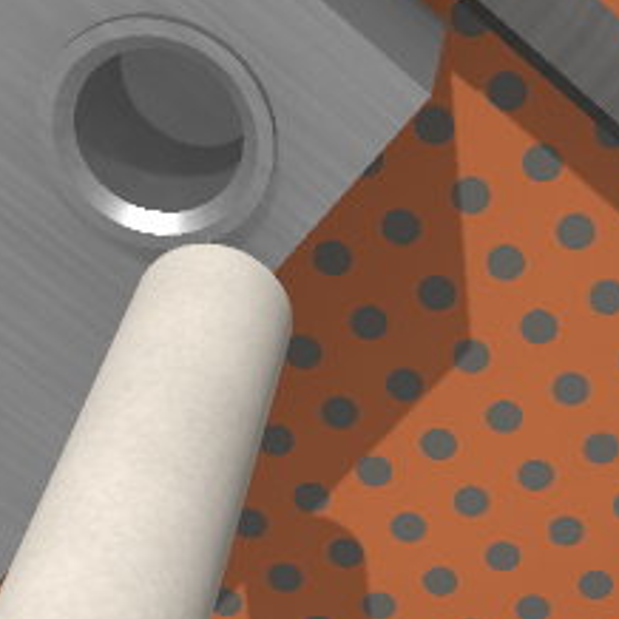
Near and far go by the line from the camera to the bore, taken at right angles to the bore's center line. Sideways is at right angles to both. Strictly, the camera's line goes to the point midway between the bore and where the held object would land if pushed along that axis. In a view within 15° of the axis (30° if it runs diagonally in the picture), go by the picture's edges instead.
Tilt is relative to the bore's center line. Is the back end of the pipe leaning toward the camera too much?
No

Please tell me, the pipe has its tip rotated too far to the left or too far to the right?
Too far to the left.

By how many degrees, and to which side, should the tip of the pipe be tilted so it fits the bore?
2° to the right

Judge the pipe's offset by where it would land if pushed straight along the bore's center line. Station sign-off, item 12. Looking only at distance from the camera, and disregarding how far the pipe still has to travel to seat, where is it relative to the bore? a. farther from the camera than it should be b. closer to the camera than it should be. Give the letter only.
a

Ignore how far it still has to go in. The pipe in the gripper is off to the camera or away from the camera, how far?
Away from the camera, 12 mm.

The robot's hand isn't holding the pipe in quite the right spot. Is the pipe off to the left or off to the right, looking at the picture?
It's off to the right.

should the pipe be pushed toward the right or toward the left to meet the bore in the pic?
toward the left

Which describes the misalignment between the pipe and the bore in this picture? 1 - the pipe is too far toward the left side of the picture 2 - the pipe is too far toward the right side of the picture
2
